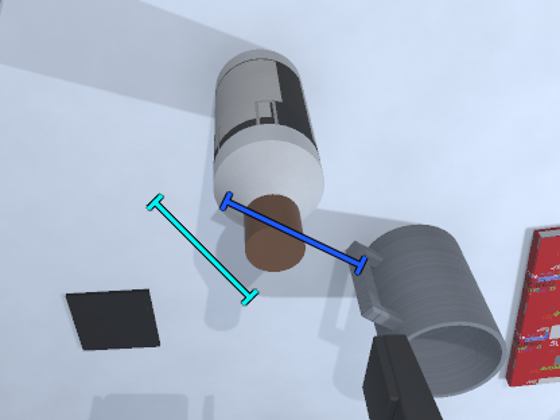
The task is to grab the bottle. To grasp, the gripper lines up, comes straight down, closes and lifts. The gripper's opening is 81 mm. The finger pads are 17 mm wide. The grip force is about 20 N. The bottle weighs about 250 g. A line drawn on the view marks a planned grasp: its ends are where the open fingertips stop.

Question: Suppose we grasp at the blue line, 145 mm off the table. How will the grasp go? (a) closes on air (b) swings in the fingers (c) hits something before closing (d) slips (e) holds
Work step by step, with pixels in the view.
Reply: Open fingertips: (226, 201) and (360, 265)
Way in: clear.
The fingers overlap it by 19 mm from their tips.
Width at the pads: 28 mm
Once gripped, the pads press on it head-on.
Weight: about 250 g
Center of mass: (264, 141), 1 mm horizontally from the middle of where it's gripped
The pads can hold that.
Answer: e
